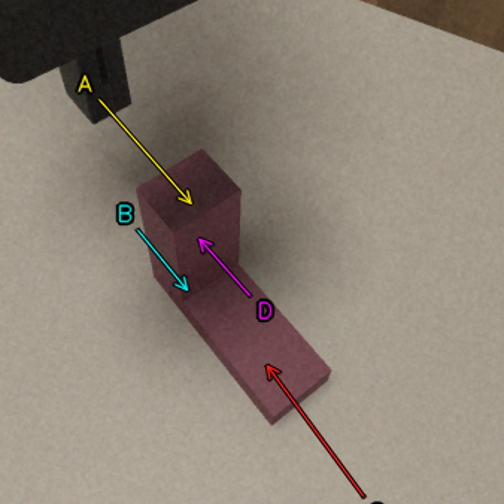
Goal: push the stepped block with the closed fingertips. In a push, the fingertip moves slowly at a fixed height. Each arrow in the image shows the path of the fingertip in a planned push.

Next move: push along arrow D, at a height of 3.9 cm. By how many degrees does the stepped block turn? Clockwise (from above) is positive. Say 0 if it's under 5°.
0
